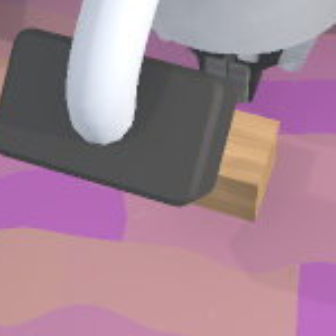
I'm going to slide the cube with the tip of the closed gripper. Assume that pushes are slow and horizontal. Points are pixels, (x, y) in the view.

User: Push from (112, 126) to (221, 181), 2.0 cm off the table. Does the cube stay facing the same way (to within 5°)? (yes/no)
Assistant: no
